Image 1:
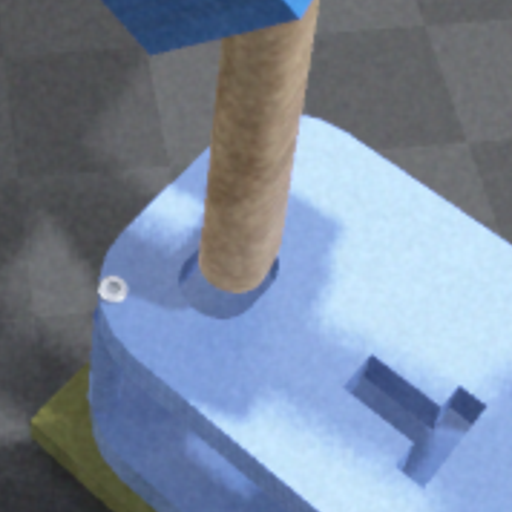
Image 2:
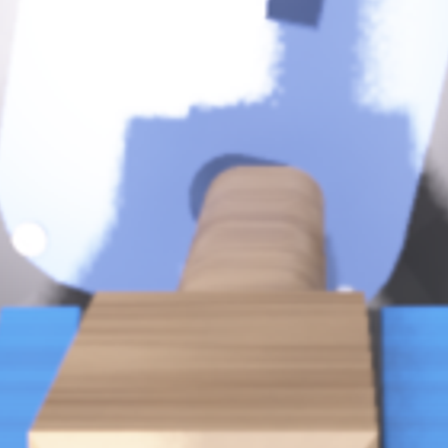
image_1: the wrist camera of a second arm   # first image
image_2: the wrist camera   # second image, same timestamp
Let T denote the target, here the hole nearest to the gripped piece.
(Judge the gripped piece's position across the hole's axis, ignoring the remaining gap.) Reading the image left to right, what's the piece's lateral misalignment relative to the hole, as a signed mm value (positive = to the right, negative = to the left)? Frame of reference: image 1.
+1.0 mm

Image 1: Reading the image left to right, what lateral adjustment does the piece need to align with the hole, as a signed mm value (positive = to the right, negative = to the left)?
-1.0 mm

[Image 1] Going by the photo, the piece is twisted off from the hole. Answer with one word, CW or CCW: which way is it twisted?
CCW

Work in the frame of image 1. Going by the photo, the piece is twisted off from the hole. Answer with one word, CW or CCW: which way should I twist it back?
CW

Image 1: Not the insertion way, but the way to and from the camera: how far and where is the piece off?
1.9 mm too close to the camera

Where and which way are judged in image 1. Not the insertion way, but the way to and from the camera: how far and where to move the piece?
1.9 mm farther from the camera

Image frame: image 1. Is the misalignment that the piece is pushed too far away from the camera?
No

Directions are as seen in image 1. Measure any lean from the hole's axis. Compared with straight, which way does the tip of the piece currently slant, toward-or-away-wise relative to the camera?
Toward the camera

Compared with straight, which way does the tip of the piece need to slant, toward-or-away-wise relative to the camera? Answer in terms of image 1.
Away from the camera

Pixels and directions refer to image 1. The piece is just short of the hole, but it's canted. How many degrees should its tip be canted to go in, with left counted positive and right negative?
+1.6°

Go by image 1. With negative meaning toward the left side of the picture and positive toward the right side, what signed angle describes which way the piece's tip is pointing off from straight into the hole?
+1.6°
